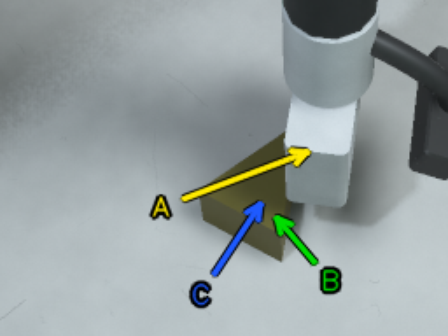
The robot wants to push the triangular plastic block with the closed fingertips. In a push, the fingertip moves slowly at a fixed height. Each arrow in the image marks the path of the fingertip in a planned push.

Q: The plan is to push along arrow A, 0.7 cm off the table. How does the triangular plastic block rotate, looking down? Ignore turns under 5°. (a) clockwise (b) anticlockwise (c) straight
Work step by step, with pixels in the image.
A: The push goes from [184, 198] to [306, 152].
In the image, it goes mostly right.
The center of mass is at [260, 196]. Projected to the push's height, it's at [261, 206].
The push's line passes above the center of mass.
Pushing right, above the center of mass, turns it clockwise.
Answer: a
